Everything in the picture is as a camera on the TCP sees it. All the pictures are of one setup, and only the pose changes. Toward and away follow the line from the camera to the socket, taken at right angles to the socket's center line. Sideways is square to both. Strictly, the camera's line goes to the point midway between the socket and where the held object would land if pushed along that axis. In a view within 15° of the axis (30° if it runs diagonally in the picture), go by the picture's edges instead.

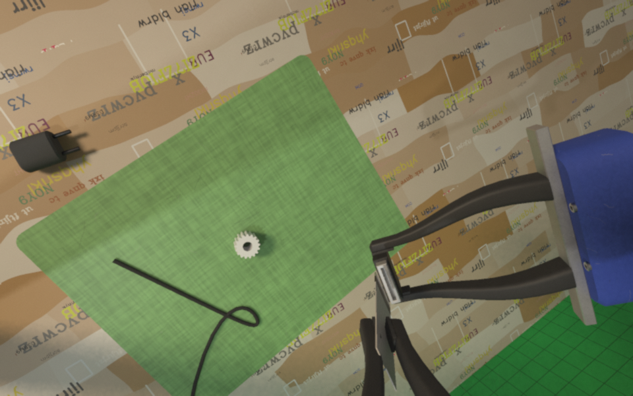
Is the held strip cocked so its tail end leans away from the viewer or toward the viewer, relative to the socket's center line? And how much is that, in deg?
Away, 1 degree
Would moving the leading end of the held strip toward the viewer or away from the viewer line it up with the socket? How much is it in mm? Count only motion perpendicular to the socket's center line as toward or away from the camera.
Away, 4.9 mm
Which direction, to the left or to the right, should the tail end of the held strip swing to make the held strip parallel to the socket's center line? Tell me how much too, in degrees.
Right, 2 degrees

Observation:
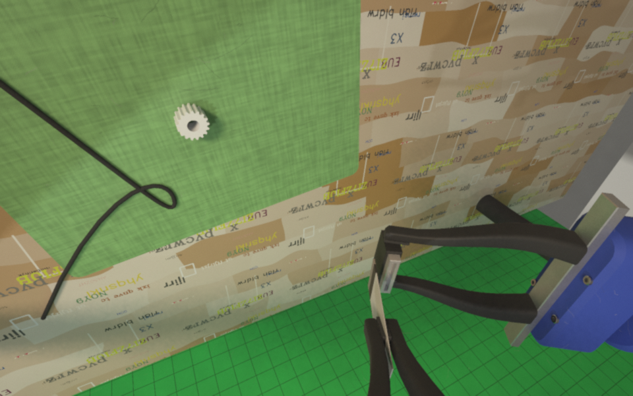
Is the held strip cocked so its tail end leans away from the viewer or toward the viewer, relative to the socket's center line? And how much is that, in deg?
0 degrees
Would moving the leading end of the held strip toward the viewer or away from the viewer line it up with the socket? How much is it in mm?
Away, 7.8 mm
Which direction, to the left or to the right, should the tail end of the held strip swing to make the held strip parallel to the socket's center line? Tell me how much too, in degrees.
0 degrees

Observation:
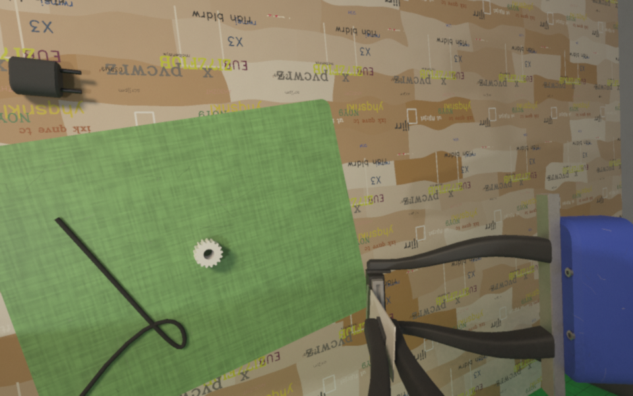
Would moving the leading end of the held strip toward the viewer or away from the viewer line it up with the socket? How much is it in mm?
Away, 3.8 mm
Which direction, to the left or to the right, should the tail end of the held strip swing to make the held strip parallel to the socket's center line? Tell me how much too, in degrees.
Left, 4 degrees
